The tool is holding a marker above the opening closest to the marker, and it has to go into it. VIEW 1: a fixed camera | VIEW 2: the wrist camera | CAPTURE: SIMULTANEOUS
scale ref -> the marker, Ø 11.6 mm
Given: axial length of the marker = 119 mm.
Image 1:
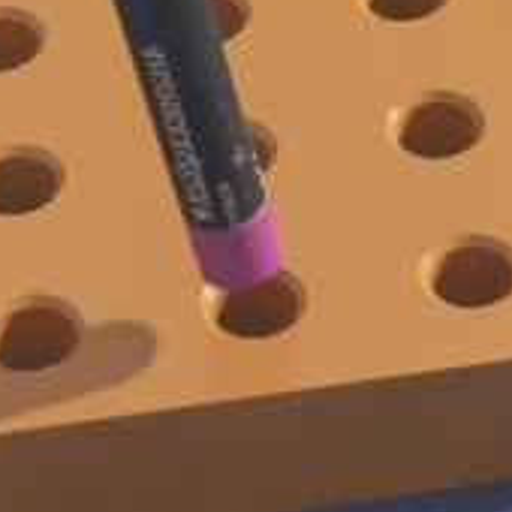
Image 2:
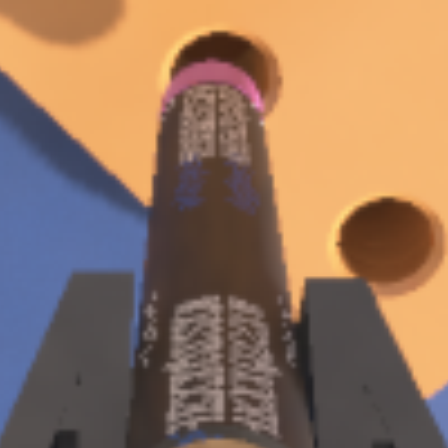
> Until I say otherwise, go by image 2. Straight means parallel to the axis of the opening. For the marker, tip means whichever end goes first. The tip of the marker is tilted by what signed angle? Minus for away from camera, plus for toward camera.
-9°
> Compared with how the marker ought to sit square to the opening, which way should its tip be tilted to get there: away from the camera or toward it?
Toward it
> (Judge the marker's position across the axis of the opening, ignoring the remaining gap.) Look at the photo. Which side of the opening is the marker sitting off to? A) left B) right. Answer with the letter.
A
